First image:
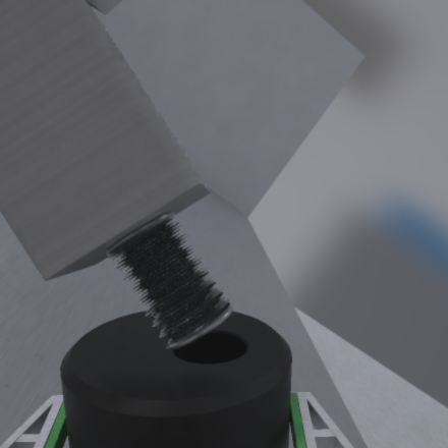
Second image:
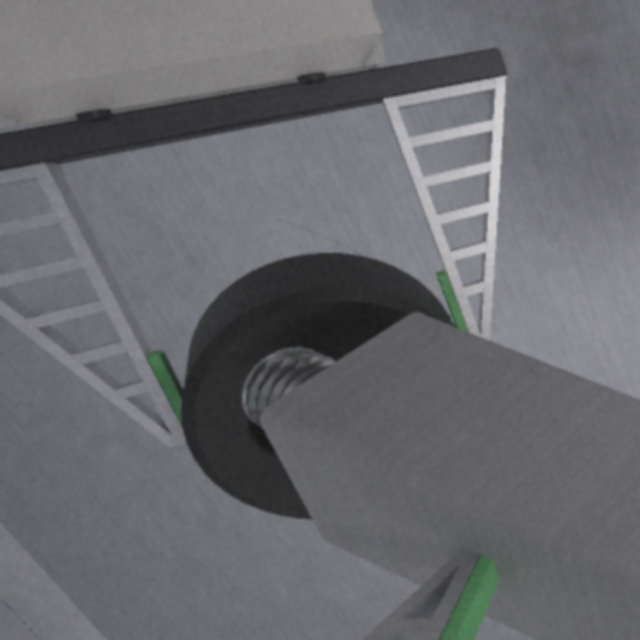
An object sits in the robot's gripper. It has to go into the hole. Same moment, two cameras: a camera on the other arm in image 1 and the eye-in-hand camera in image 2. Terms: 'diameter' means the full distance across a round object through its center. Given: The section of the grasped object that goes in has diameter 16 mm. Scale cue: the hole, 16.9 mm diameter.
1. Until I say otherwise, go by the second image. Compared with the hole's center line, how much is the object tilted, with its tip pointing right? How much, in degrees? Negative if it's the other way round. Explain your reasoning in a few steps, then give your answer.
Tip at (284, 387)
50 mm back along its center line: (495, 478)
If it were straight, that would be at (296, 537)
The difference has a component of 208.5 px right
At about 7.61 px/mm, that's 208.5 / 7.61 = 27.4 mm
Its rear end leans asin(27.4 / 50) = 33° that way, so its tip points left
Answer: -33

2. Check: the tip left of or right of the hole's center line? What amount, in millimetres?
left, 2.4 mm

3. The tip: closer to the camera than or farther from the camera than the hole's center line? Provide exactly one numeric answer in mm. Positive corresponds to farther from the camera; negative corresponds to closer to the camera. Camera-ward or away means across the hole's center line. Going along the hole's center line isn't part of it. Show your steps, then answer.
The second image: tip at (284, 387), hole at (302, 421)
The first image: tip at (202, 328), hole at (210, 345)
Let g be the gap along the axis, d the offset away from the second image's camera, and s the offset to the right in the second image
s ≈ -2.4 mm
In the second image it looks -6.6 mm out along the axis: 0.44 g + 0.9 d + 0.01 s = -6.6
In the first image it looks 3.4 mm out along the axis: 0.9 g + 0.41 d + 0.14 s = 3.4
Solving: g = 9.6 mm, d = -12.0 mm
Answer: -12.0

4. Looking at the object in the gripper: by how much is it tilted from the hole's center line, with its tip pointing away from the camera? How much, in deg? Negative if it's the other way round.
-1

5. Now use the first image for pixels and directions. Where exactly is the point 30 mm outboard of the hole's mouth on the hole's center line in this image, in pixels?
(207, 216)

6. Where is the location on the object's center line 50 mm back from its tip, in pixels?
(60, 107)

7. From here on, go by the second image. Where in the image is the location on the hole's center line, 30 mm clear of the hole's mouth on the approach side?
(311, 499)

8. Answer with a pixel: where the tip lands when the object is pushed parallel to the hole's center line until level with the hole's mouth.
(282, 366)

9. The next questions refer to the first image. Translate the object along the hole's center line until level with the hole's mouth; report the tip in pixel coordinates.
(203, 371)

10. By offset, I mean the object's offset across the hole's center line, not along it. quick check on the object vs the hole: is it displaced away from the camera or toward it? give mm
toward the camera, 12.2 mm

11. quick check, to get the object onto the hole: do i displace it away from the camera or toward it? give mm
away from the camera, 12.2 mm

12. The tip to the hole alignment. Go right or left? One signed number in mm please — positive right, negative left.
1.6

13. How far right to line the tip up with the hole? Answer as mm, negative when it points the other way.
1.6
